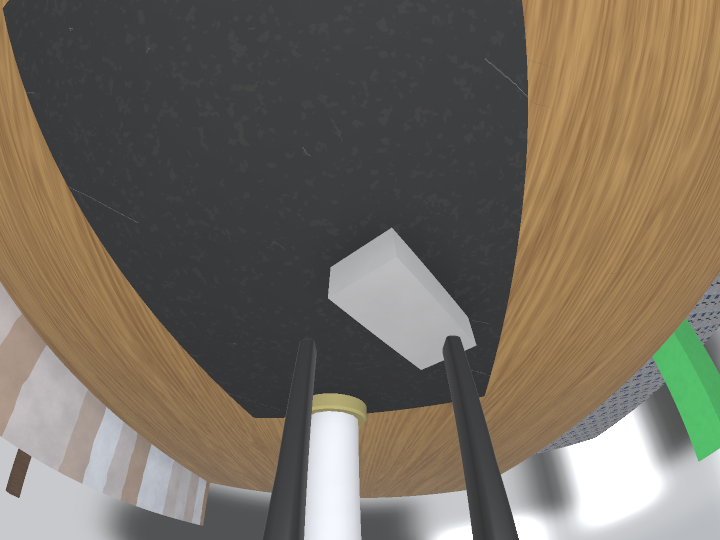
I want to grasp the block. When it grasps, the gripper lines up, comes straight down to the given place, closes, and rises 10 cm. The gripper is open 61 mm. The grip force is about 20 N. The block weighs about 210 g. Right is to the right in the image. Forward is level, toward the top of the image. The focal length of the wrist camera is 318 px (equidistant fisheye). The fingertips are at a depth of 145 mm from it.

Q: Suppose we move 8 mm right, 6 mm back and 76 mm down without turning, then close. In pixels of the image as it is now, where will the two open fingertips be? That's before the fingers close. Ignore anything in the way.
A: [339, 255] and [431, 254]

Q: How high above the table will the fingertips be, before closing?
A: 21 mm

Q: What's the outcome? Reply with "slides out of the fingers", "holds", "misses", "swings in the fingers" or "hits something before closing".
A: slides out of the fingers

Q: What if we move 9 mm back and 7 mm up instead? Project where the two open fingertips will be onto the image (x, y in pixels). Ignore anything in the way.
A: [316, 369] and [442, 366]

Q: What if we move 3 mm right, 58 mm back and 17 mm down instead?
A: [331, 376] and [426, 374]

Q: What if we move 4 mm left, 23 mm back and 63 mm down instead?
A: [321, 287] and [414, 286]

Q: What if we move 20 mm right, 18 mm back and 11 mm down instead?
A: [358, 348] and [468, 344]

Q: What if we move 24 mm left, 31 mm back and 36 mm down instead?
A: [288, 326] and [386, 325]

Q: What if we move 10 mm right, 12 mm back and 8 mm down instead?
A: [338, 346] and [455, 343]

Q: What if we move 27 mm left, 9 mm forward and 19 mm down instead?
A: [263, 301] and [385, 301]

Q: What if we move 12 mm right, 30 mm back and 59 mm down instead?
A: [345, 299] and [435, 297]
